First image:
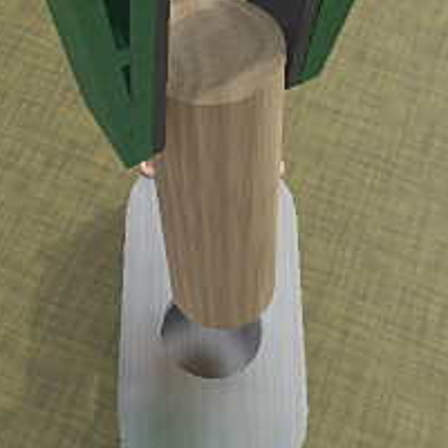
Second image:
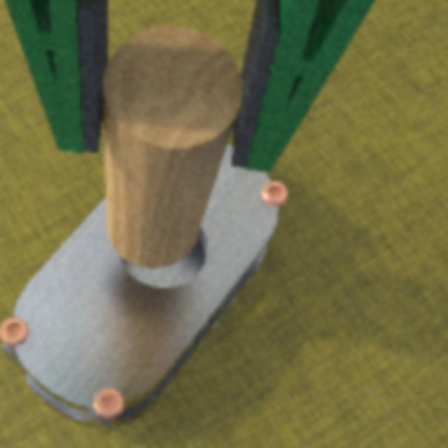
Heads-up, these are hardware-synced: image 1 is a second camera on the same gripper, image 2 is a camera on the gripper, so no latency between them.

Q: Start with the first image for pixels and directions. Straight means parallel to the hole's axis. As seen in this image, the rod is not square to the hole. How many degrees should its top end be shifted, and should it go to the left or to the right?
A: 7 degrees, to the right
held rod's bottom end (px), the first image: (223, 282)
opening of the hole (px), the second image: (163, 246)
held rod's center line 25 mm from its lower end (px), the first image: (219, 210)
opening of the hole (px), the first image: (212, 328)
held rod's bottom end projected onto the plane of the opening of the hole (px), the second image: (150, 255)

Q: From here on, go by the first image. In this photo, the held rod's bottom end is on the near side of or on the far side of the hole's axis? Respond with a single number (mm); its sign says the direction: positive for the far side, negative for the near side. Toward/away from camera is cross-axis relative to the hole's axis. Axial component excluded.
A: 4

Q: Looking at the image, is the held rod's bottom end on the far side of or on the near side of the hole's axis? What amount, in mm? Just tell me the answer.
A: 4 mm to the far side
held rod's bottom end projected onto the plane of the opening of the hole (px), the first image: (217, 310)
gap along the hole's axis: 16 mm

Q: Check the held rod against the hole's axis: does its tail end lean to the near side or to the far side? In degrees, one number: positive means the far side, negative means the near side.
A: 6
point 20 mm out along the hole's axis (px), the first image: (219, 293)
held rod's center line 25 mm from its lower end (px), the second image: (158, 182)
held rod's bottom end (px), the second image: (152, 223)
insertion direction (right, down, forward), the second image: [-0.06, 0.48, 0.88]
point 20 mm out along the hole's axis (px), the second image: (168, 205)
